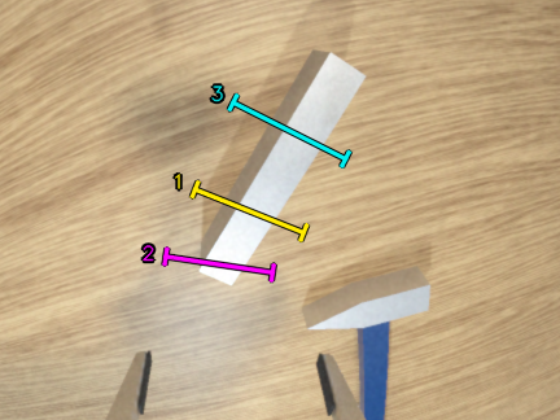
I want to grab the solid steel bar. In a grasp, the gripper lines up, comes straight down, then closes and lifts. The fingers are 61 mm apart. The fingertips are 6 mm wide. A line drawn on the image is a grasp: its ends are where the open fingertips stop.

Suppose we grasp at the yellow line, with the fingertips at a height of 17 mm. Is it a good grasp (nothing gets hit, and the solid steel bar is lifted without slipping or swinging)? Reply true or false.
true
